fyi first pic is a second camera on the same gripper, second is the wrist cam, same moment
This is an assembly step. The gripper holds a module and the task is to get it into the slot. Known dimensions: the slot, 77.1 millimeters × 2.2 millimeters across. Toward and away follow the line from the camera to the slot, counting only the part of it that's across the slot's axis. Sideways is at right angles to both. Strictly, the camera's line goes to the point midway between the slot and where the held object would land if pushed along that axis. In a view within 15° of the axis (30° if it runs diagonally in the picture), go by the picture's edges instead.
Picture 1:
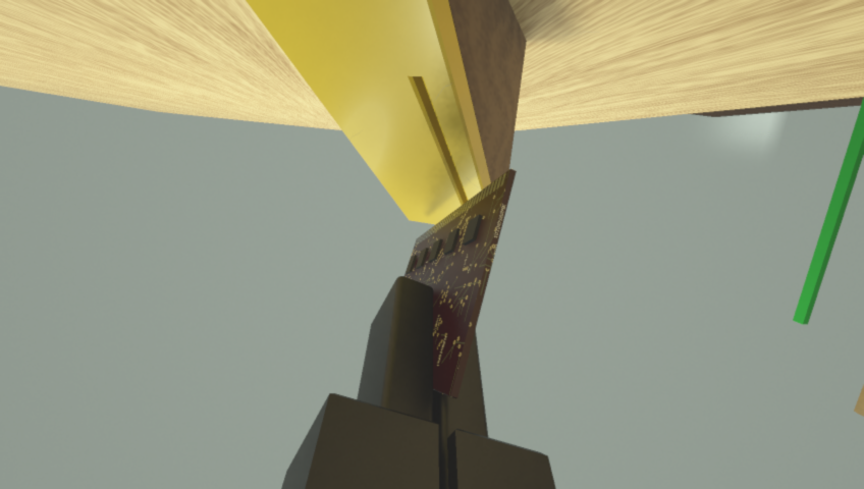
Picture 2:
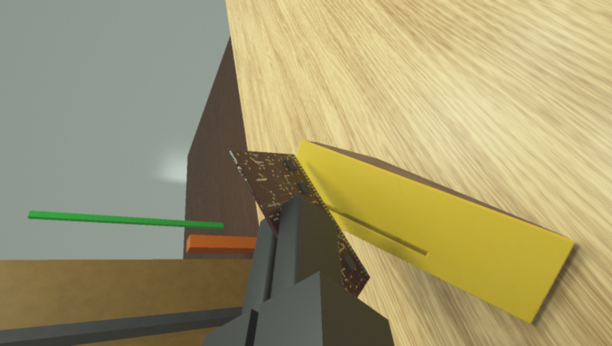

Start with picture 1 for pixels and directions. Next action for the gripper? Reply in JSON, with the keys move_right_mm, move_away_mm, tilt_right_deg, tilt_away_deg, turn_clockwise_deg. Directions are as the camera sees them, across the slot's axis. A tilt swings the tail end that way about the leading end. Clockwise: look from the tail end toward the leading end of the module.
{"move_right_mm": -3.7, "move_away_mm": -12.0, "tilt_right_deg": 1, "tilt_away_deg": 1, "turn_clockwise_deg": -35}
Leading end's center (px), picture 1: (452, 213)
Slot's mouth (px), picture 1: (452, 171)
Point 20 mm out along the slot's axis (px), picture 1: (435, 231)
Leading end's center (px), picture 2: (329, 212)
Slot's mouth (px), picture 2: (354, 220)
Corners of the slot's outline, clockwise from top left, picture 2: (299, 191), (425, 251), (423, 255), (298, 195)
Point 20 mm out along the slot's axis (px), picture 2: (341, 228)
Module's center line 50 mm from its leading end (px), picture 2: (280, 233)
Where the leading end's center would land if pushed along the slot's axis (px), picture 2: (334, 210)
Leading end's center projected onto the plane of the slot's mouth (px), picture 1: (459, 191)

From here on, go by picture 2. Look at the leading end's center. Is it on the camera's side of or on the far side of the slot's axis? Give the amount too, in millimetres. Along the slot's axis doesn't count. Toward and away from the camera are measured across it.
Far side, 8 mm

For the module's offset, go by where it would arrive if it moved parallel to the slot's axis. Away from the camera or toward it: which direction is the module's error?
Away from the camera.

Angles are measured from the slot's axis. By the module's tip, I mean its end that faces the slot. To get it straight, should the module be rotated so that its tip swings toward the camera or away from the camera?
Toward the camera

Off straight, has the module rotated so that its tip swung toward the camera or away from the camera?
Away from the camera
